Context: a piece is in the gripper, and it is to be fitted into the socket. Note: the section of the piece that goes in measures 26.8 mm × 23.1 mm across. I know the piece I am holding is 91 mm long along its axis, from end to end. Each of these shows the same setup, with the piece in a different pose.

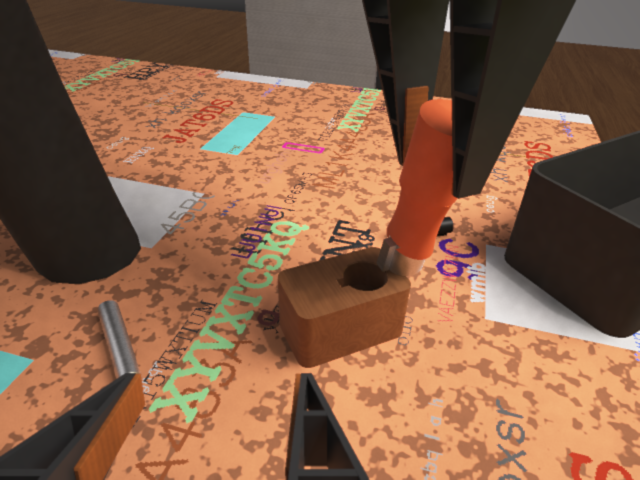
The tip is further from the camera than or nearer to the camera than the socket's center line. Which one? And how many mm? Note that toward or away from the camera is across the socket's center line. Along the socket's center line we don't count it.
13.0 mm further
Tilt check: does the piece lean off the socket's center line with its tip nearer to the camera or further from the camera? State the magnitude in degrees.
9° further
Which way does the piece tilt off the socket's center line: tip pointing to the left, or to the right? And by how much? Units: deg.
7° left
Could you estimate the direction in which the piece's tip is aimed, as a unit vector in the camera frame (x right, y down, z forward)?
[-0.12, 0.69, 0.71]
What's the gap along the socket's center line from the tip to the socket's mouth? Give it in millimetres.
3.0 mm

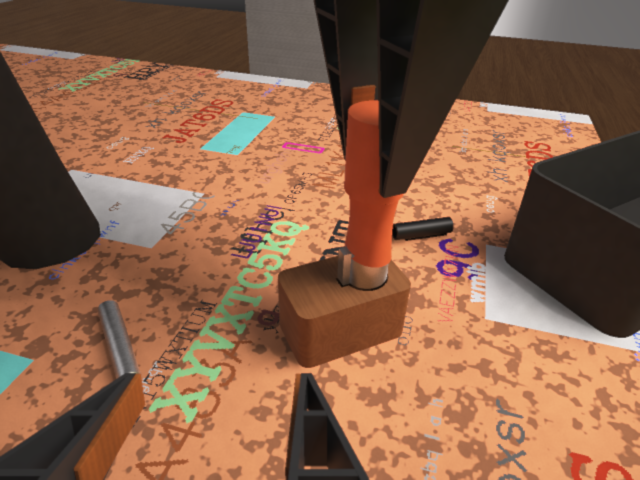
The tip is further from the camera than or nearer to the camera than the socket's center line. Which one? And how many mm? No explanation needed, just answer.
0.0 mm
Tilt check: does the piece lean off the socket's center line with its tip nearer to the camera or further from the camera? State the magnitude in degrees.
0°
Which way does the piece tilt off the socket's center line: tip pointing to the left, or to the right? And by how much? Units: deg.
0°
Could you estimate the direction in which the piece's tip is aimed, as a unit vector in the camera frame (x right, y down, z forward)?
[-0.03, 0.81, 0.59]
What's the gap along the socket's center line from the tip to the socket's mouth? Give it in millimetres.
0.1 mm

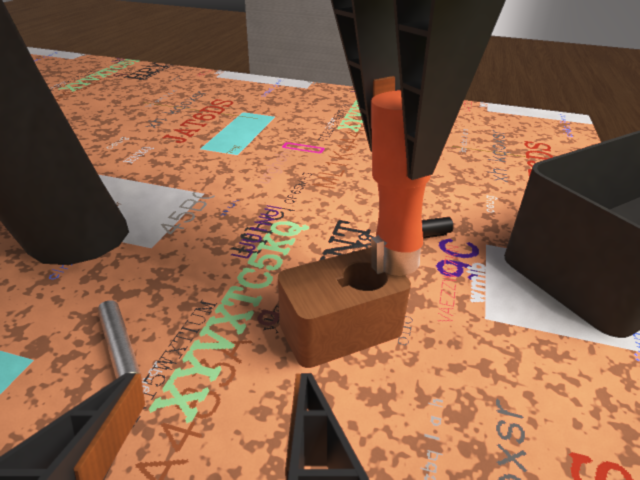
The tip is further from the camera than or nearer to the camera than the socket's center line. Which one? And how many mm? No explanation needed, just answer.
11.7 mm further
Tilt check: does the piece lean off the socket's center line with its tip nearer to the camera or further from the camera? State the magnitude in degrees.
2° nearer
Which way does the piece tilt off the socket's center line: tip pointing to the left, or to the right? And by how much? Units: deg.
5° right
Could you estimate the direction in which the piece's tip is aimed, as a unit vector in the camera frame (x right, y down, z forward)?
[0.06, 0.84, 0.54]
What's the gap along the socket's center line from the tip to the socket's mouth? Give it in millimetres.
1.6 mm

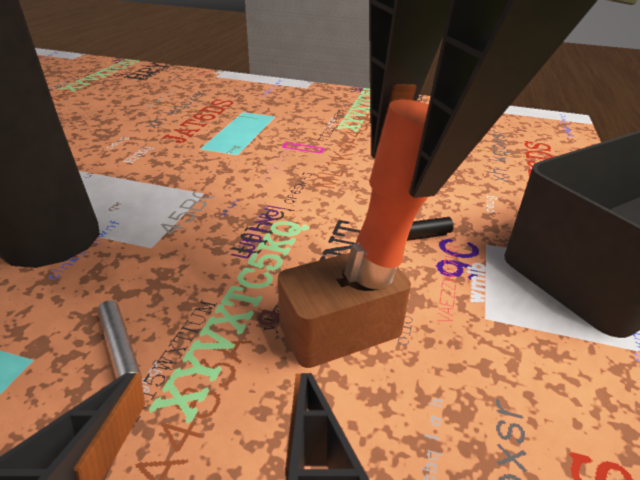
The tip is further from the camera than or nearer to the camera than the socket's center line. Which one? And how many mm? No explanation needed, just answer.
1.4 mm nearer
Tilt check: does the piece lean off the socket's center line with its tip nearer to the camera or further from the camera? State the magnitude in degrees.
2° nearer
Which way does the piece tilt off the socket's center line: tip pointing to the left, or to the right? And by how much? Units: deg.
9° left
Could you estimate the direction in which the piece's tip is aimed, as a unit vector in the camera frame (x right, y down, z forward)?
[-0.19, 0.81, 0.56]
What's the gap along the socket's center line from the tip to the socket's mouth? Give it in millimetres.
1.9 mm

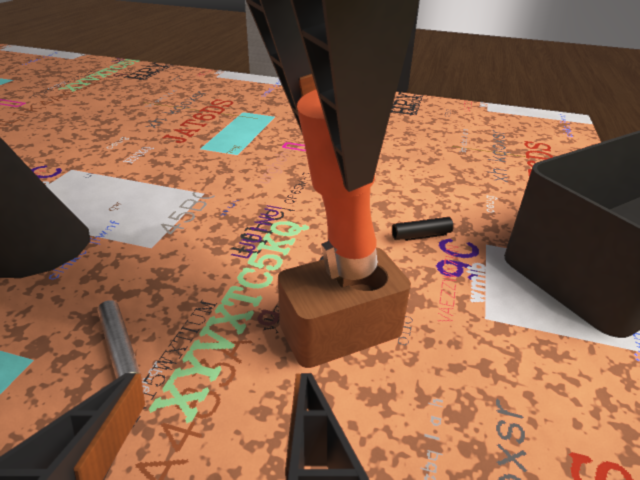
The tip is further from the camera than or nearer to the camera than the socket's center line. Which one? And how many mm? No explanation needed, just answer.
4.0 mm nearer
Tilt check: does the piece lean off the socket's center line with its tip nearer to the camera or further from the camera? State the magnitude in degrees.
6° further
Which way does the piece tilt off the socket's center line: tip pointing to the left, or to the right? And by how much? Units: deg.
9° right
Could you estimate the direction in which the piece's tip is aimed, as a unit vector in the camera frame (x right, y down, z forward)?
[0.14, 0.75, 0.65]
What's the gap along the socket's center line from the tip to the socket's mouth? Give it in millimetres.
10.2 mm
